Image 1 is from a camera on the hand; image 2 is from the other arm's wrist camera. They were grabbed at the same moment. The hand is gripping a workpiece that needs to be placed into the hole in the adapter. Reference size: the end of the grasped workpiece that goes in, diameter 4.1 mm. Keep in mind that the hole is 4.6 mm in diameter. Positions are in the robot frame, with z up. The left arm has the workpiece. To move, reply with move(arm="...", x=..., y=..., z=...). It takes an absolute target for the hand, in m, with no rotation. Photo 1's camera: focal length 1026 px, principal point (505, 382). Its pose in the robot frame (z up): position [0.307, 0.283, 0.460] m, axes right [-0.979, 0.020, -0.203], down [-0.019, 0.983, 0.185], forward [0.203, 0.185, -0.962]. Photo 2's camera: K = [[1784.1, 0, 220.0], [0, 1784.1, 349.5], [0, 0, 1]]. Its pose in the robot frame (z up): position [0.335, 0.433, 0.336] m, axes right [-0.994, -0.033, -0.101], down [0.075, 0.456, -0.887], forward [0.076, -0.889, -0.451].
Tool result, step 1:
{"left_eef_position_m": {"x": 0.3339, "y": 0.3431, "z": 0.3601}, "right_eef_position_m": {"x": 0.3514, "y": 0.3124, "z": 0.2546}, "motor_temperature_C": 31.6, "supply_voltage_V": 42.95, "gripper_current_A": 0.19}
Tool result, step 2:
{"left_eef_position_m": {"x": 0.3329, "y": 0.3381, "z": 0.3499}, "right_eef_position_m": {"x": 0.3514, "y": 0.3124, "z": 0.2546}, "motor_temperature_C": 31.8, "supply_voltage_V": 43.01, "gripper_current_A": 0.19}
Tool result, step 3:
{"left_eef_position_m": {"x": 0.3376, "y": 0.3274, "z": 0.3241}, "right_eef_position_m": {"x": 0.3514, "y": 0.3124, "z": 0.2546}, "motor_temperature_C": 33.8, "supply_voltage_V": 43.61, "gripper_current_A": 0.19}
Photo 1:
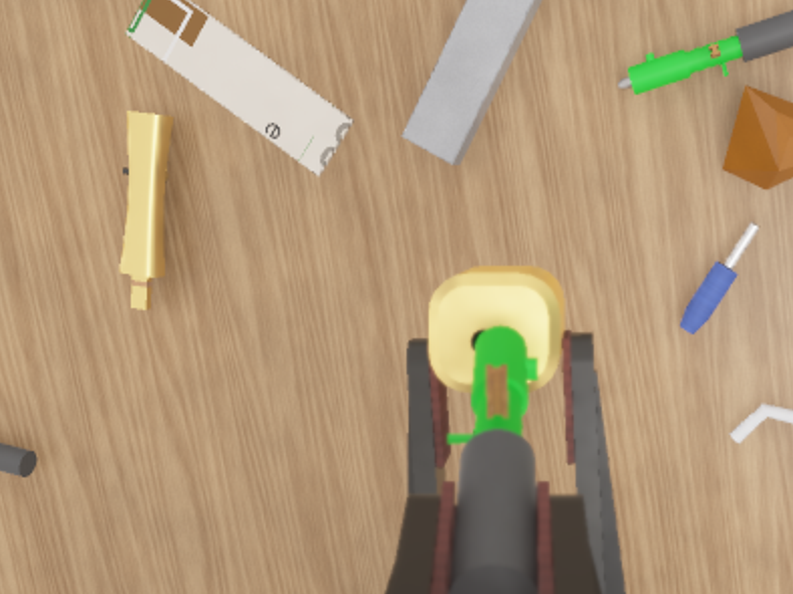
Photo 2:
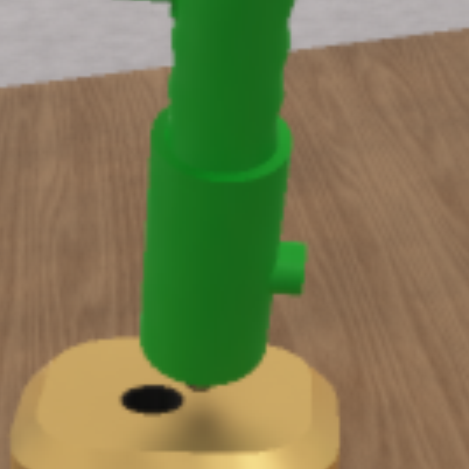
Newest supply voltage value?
43.61 V
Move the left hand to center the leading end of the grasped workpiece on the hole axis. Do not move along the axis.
move(arm="left", x=0.3412, y=0.3283, z=0.3245)
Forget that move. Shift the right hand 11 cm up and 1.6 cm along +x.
move(arm="right", x=0.3674, y=0.3124, z=0.3646)
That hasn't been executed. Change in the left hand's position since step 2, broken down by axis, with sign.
{"x": 0.0047, "y": -0.0107, "z": -0.0258}
